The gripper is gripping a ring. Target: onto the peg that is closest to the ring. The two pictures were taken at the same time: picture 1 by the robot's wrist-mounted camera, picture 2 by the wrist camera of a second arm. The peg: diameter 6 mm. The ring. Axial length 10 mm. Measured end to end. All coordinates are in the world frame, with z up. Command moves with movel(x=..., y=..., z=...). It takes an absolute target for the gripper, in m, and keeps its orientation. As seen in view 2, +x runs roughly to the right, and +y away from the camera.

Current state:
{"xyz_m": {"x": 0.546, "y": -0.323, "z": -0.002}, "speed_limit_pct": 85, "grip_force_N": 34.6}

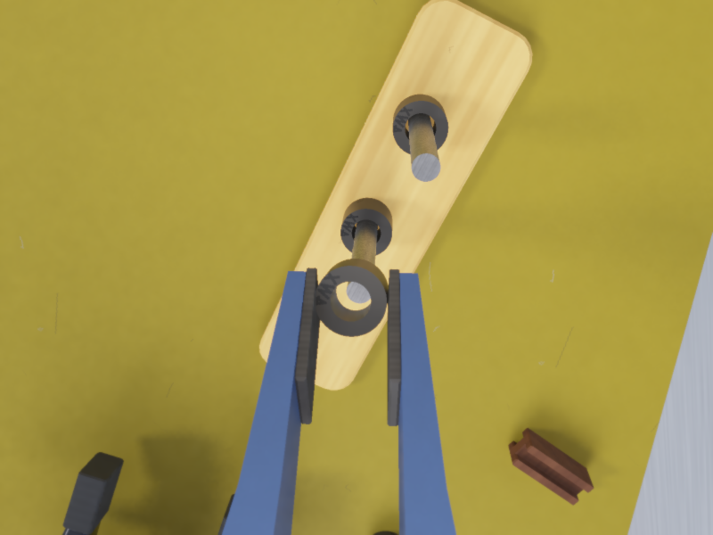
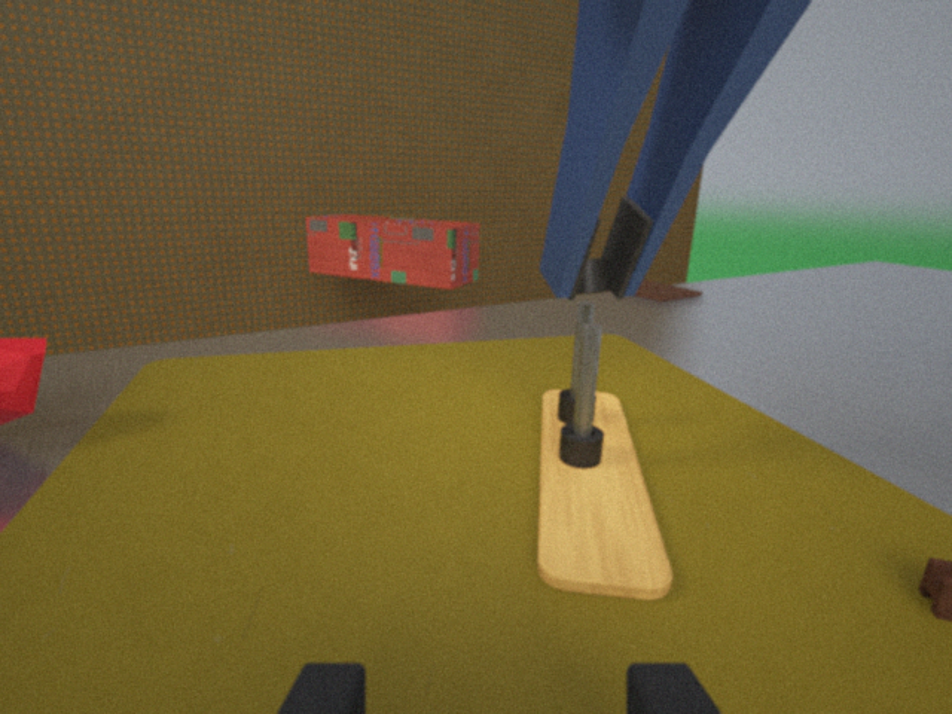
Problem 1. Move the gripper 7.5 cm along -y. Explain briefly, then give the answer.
Now at {"x": 0.546, "y": -0.323, "z": -0.002}
Move by {"x": 0.000, "y": -0.075, "z": 0.000}
x: 0.546 + 0.000 = 0.546
y: -0.323 - 0.075 = -0.398
z: -0.002 + 0.000 = -0.002
=> movel(x=0.546, y=-0.398, z=-0.002)
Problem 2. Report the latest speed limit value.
85%
